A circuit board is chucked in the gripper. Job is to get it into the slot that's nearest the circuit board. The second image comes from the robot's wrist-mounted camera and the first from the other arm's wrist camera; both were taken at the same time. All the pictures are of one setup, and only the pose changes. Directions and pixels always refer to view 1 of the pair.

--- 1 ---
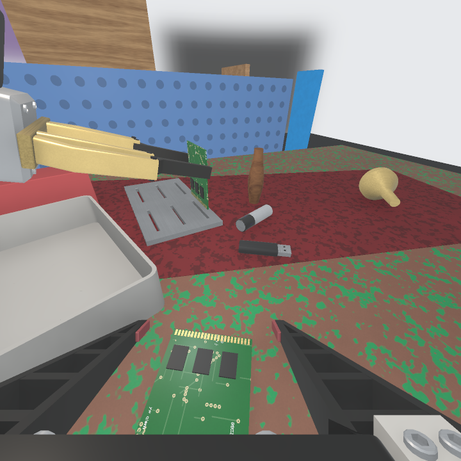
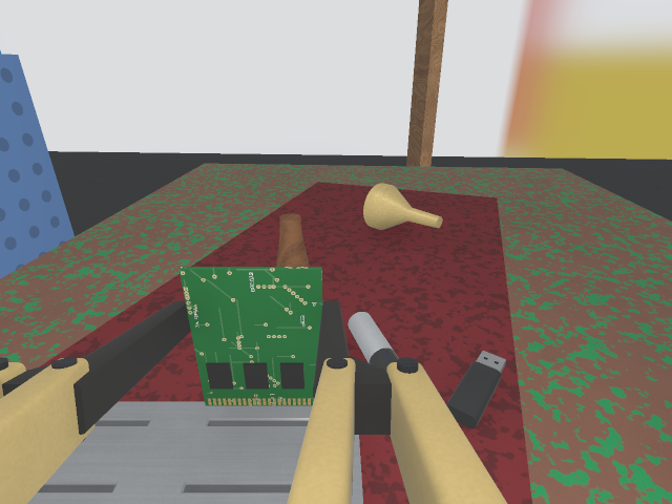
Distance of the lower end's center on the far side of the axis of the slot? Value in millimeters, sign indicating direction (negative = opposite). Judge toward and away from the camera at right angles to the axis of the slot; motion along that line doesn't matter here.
0.0
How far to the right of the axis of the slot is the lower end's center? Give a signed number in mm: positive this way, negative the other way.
0.0
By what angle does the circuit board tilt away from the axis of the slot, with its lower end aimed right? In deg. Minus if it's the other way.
0
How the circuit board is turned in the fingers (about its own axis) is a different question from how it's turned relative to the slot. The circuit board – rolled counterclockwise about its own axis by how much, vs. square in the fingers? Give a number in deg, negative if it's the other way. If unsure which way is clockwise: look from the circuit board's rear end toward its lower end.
0
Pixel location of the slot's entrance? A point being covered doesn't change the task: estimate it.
[199, 208]

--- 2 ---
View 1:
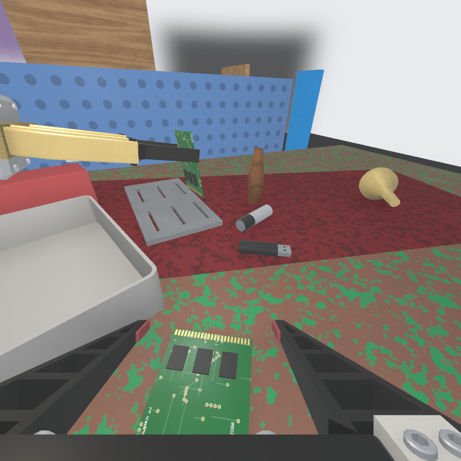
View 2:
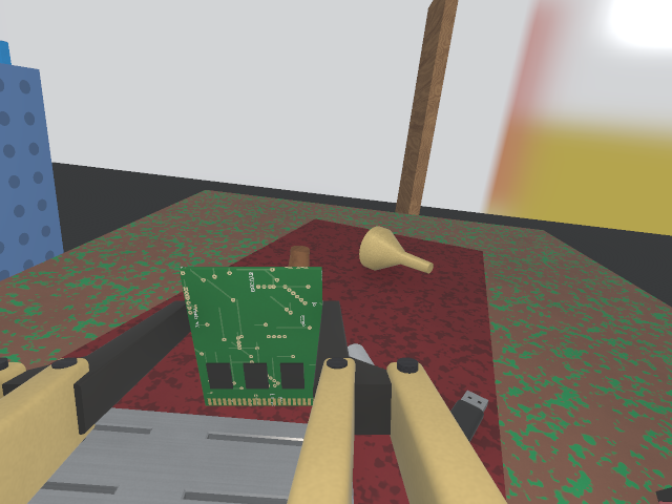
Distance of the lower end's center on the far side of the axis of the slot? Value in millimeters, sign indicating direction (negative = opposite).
-1.7
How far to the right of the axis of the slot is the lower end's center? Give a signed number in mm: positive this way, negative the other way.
-4.4
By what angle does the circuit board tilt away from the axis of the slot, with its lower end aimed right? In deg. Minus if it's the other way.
8
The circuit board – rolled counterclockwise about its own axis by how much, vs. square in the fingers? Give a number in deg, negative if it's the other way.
0
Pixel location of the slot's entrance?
[199, 208]

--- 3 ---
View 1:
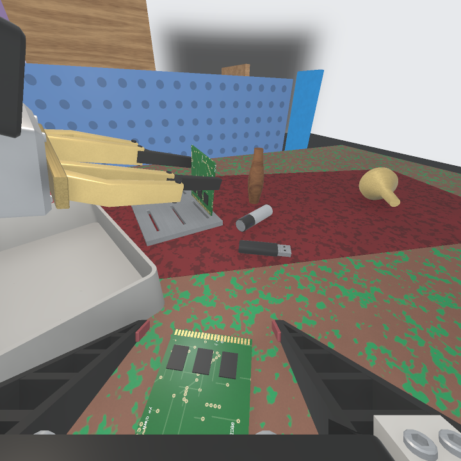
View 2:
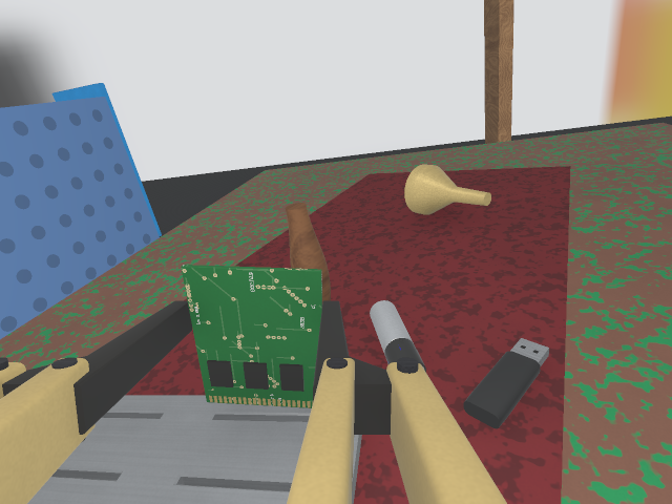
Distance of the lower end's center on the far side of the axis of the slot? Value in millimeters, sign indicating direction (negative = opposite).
1.9
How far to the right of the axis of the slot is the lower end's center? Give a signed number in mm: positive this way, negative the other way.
1.9
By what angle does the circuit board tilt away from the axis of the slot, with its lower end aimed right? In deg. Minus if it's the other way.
-4
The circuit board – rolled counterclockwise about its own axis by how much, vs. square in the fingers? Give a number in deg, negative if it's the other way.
-4
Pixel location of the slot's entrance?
[199, 208]

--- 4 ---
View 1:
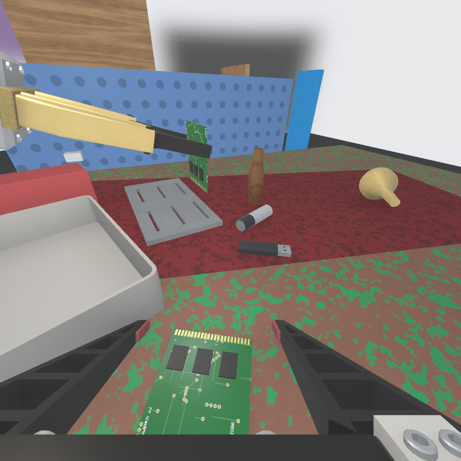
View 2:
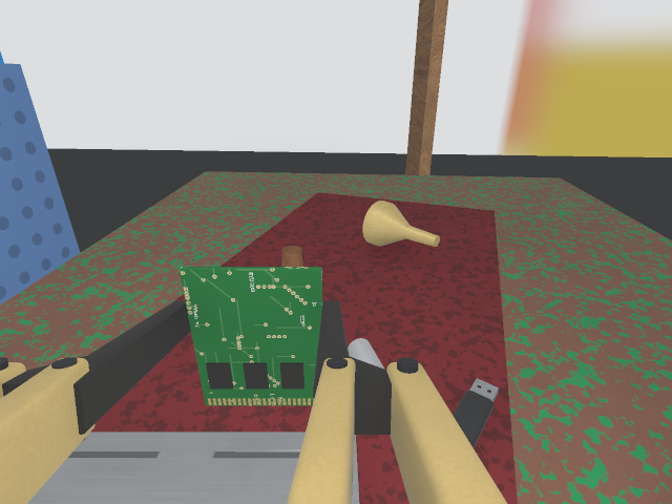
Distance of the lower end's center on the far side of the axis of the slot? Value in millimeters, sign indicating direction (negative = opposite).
-0.1
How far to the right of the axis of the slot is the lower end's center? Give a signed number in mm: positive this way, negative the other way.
0.1
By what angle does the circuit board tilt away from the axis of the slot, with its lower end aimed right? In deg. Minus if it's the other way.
-1
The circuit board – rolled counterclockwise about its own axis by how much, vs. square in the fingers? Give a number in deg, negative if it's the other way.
0
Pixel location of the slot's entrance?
[199, 208]

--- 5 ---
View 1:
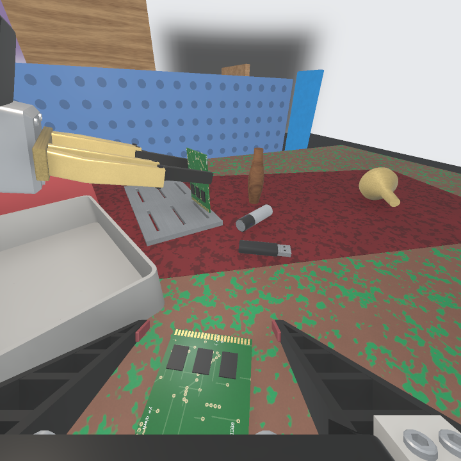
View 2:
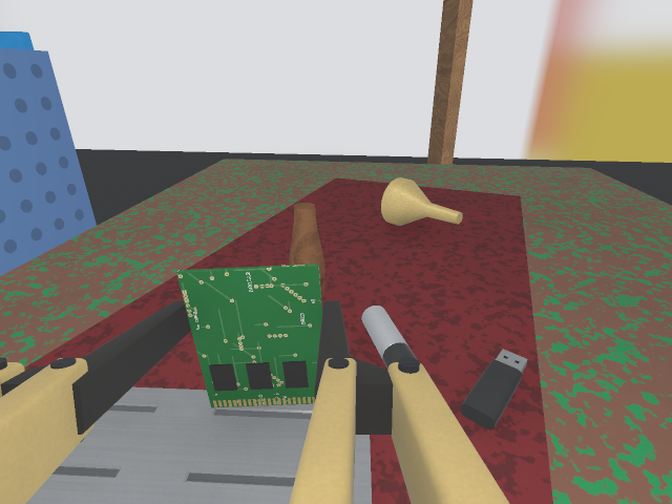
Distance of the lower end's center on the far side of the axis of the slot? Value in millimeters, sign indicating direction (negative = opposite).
2.5
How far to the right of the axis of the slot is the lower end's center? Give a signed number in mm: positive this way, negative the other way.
1.1
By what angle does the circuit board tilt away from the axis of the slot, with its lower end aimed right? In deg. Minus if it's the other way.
1
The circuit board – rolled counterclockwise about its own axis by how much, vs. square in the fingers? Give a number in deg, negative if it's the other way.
0
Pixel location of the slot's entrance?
[199, 208]
